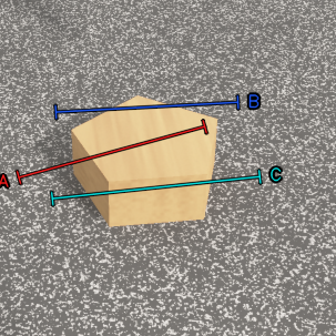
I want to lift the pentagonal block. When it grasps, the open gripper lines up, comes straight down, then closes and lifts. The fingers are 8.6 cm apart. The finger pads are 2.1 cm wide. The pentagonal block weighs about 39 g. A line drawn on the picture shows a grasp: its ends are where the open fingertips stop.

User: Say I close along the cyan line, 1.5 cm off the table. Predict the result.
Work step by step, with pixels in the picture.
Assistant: Open fingertips: (52, 198) and (259, 176)
Way in: clear.
The fingers overlap it by 0.9 cm from their tips.
Width at the pads: 4.8 cm
Once gripped, the pads press on it about 20° from head-on.
Weight: about 39 g
Center of mass: (147, 160), 2.2 cm horizontally from the middle of where it's gripped
The pads can hold that.
Answer: It's held firmly, and lifts cleanly.
